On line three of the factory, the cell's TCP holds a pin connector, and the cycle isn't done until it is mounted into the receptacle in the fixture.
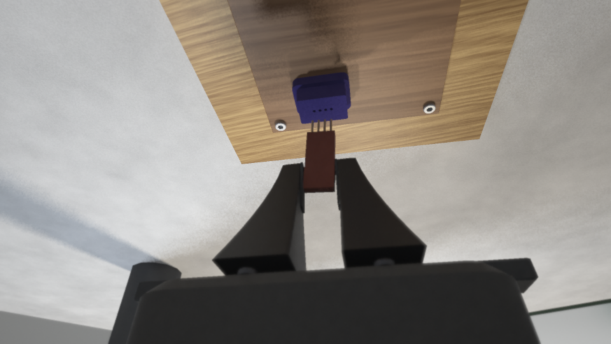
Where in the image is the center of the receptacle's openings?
x=322, y=110

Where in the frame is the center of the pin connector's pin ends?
x=321, y=120

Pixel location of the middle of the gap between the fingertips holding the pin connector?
x=319, y=164

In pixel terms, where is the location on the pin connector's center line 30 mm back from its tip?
x=319, y=181

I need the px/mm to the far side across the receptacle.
1.7

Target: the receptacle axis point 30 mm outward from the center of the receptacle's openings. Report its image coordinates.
x=325, y=163

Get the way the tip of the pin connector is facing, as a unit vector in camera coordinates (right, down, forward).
[0.06, -0.83, 0.56]

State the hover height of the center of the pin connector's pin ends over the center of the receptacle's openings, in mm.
11 mm

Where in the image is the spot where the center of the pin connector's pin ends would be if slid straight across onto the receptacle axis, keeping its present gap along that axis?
x=323, y=128

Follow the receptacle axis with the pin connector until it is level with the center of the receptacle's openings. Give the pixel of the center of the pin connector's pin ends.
x=321, y=102

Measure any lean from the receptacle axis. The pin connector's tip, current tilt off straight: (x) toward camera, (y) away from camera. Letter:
x

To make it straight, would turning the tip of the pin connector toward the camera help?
No

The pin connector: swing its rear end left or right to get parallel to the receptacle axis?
right

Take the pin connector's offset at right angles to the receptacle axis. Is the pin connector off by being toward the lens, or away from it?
Toward the lens, 5 mm.

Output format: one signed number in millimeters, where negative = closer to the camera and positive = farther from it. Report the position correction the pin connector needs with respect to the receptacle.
5
